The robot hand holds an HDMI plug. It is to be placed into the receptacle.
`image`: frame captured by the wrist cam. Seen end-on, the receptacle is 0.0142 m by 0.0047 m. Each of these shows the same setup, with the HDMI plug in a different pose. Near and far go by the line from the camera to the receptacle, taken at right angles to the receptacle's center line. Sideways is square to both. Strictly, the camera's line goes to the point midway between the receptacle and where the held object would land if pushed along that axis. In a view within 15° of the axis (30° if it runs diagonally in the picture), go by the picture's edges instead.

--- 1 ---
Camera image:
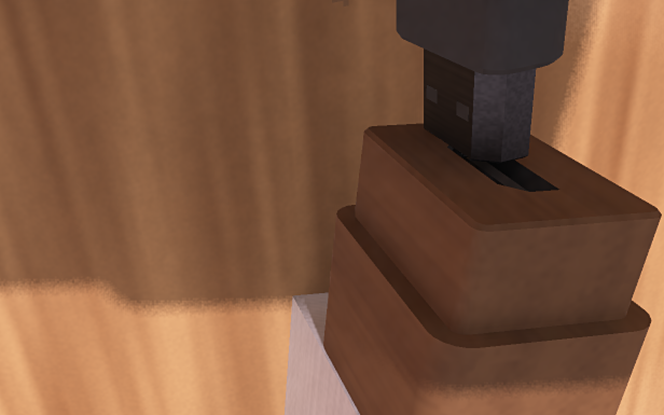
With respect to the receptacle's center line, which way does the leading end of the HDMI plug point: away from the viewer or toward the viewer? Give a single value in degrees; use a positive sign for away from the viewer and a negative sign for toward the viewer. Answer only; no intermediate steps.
4
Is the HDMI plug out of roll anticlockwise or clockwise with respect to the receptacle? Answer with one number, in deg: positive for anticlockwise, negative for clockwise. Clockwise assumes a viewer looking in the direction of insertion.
2
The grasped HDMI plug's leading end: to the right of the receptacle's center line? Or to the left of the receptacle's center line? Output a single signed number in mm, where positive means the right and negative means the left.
-3
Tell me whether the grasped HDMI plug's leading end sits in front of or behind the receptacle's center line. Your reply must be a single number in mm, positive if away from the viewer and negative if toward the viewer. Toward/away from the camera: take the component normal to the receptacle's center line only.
4

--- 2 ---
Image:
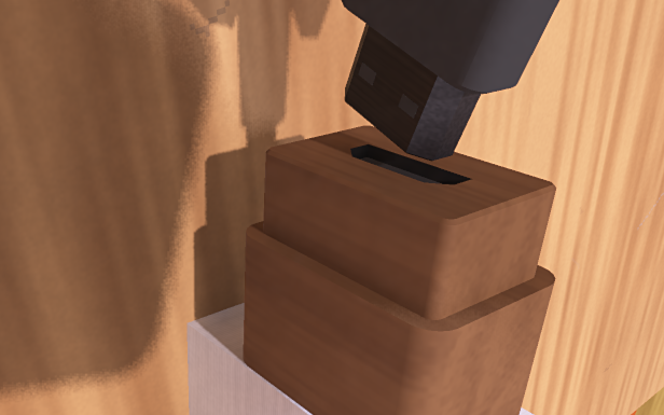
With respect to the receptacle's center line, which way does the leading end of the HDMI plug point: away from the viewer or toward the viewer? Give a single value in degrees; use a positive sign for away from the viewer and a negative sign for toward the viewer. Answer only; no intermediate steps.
13
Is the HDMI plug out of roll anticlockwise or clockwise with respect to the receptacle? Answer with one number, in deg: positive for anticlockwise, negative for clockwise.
-2
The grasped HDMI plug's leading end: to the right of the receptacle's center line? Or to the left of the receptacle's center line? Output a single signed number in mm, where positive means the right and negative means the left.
-2
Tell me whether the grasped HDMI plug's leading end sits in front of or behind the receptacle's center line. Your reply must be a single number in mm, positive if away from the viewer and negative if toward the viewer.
1

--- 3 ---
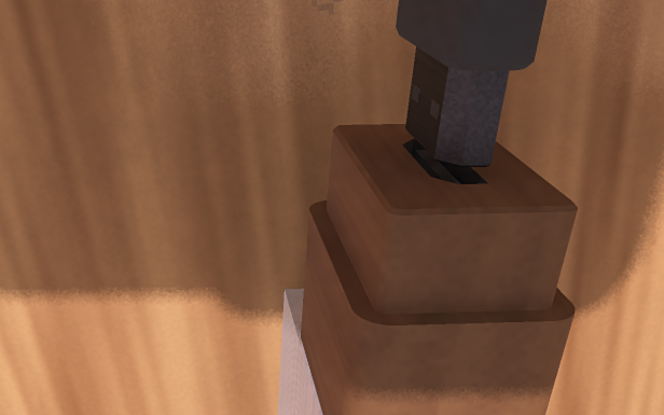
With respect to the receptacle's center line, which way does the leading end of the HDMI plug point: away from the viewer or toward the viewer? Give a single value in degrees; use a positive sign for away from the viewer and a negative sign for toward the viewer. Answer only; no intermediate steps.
0
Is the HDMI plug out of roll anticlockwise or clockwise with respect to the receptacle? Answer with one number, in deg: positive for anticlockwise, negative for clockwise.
0
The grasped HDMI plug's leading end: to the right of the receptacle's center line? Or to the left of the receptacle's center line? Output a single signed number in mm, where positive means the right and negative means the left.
0
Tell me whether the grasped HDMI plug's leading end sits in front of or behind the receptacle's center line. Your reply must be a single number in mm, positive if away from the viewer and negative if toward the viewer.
0

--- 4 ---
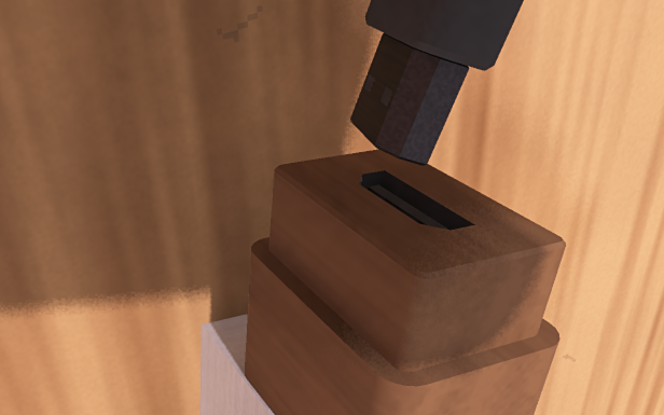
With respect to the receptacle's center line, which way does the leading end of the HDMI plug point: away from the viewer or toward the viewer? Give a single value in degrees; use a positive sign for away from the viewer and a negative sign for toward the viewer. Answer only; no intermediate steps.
-10
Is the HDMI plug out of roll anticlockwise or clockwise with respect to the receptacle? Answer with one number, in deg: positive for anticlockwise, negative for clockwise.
-22
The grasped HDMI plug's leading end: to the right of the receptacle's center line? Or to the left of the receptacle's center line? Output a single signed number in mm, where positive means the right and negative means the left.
-3
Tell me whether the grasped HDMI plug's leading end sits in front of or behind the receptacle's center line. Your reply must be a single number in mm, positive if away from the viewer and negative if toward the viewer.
1

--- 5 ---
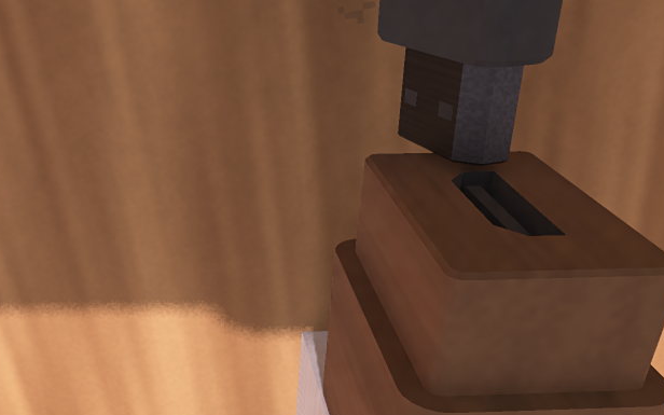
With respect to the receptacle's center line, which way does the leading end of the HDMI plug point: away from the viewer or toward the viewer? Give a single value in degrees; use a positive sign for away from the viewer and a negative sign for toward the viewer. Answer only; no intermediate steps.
-1
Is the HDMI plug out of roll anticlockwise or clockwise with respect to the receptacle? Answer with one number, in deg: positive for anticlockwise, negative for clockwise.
14
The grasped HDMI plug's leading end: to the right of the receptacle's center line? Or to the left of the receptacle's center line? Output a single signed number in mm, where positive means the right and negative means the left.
-5
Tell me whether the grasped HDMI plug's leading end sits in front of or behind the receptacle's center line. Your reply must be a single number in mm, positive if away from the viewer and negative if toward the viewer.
12

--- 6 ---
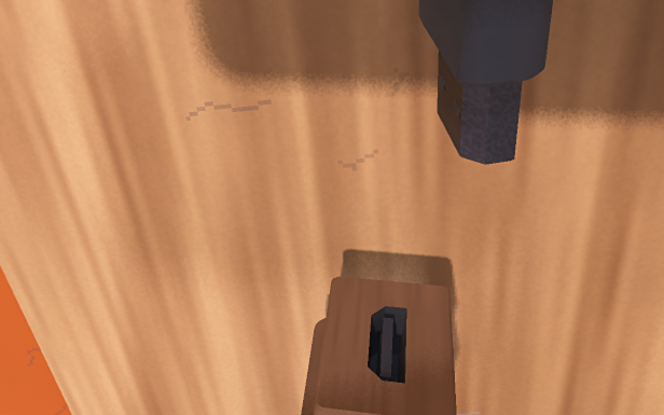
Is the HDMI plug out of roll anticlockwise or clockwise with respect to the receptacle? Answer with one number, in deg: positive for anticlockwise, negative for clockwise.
11
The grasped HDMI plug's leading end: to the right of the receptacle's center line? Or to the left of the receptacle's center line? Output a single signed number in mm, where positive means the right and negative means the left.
5

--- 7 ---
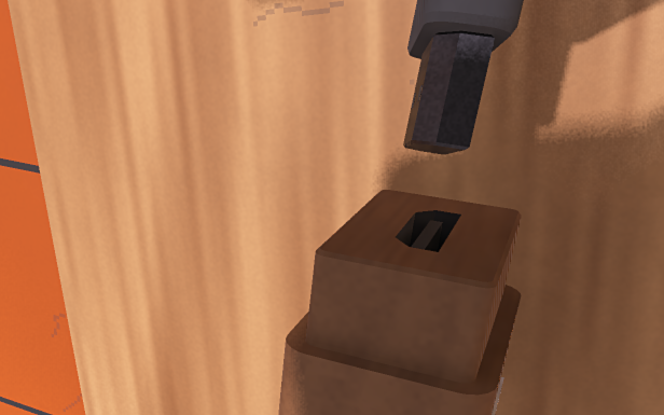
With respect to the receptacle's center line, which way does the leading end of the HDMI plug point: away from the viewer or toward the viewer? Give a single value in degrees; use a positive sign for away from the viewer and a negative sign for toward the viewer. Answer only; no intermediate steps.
-14
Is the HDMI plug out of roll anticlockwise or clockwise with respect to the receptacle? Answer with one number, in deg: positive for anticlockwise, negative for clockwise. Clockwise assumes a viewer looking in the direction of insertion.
14
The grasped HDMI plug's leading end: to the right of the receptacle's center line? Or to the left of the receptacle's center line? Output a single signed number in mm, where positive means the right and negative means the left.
-1
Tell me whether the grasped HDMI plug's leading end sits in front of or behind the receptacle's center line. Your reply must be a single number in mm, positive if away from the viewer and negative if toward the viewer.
-7

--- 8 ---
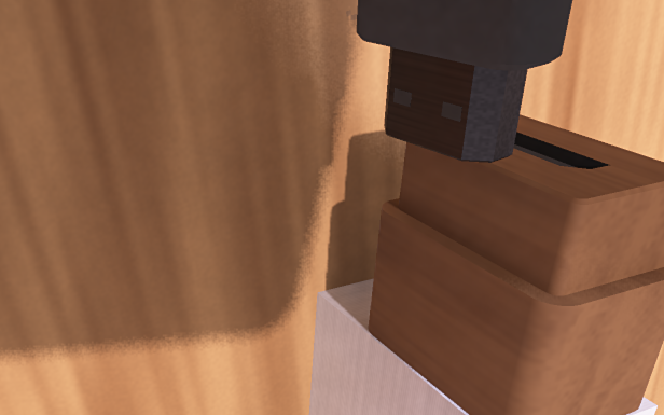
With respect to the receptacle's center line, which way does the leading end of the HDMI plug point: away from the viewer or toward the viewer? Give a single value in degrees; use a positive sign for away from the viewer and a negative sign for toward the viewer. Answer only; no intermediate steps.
2
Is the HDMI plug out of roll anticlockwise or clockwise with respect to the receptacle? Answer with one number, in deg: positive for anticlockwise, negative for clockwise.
8
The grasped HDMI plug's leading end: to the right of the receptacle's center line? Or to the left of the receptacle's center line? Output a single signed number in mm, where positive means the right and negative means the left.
-10
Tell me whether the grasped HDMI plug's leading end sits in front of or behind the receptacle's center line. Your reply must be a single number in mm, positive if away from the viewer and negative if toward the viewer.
-11
